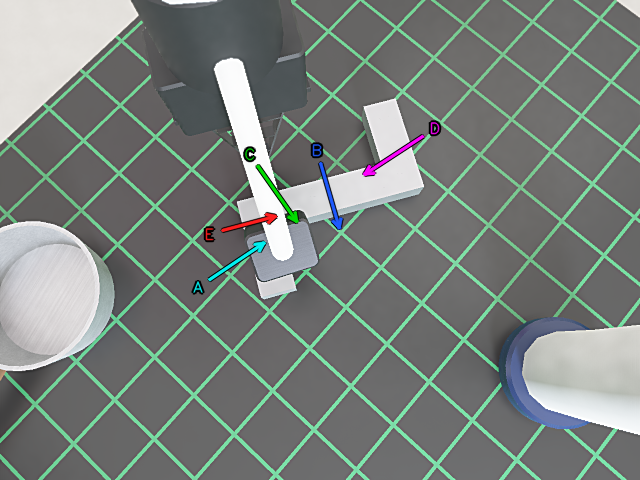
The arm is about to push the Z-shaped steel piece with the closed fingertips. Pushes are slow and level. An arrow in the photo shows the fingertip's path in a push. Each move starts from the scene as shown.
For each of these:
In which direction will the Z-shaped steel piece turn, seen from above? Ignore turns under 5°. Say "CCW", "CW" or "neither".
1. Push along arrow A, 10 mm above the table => neither
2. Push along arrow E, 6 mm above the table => neither
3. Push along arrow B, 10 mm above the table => neither
